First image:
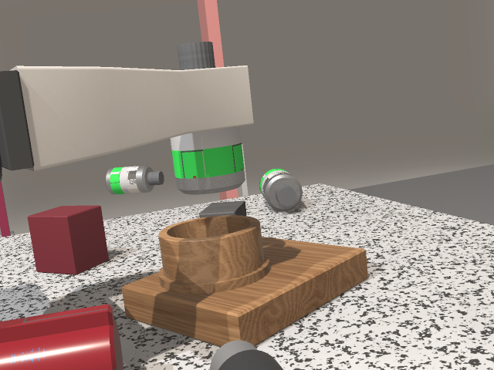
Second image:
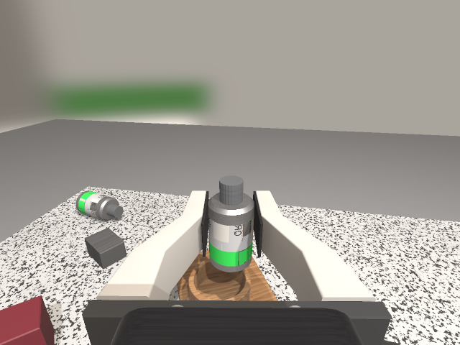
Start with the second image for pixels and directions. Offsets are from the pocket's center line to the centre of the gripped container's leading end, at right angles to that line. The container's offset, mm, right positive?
7 mm
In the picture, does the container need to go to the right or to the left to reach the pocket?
It needs to go to the left.
